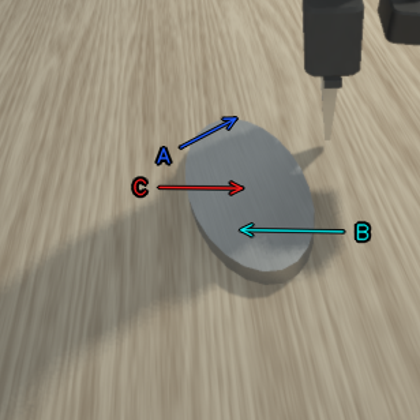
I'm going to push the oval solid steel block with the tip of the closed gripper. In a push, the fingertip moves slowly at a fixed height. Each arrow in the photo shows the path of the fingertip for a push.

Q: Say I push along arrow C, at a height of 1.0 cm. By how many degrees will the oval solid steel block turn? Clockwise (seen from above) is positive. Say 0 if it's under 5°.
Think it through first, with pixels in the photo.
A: The push goes from (159, 187) to (241, 188).
In the photo, it goes mostly right.
The center of mass is at (247, 189).
The push's line passes through the center of mass.
Pushing right, through the center of mass, slides it with almost no turn.
Answer: 0
